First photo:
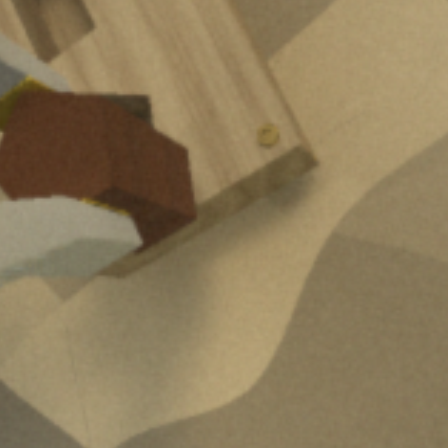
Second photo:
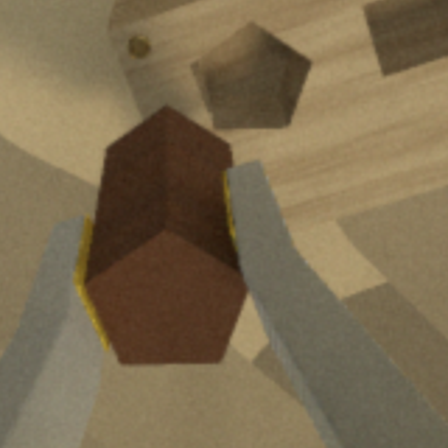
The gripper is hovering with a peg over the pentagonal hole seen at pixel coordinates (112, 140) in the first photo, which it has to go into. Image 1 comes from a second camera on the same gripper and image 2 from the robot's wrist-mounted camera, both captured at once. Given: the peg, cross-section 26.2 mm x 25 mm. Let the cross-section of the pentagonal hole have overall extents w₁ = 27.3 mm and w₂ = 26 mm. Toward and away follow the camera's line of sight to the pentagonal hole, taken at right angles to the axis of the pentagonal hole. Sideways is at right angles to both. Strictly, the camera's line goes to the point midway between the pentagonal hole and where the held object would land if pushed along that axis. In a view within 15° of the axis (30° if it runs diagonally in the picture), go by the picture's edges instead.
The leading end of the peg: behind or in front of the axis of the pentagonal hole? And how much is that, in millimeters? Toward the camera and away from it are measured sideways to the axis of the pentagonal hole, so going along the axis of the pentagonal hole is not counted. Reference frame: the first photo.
In front, 21.2 mm
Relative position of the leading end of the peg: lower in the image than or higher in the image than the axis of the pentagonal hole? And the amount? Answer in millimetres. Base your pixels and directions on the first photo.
Lower, 8.1 mm
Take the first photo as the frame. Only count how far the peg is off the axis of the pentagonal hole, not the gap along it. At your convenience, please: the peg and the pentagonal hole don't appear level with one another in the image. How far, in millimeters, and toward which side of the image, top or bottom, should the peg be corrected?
Toward the top, 8.1 mm
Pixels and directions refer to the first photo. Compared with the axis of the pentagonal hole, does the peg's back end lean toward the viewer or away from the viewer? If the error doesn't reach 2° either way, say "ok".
ok
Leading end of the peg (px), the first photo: (147, 194)
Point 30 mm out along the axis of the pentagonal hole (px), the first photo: (54, 110)
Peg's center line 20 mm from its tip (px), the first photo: (110, 179)
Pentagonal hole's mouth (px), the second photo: (251, 81)
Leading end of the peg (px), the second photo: (168, 163)
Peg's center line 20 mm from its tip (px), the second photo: (168, 216)
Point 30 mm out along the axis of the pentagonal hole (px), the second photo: (267, 144)
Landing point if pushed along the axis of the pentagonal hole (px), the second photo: (168, 135)
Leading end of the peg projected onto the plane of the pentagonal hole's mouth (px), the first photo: (168, 203)
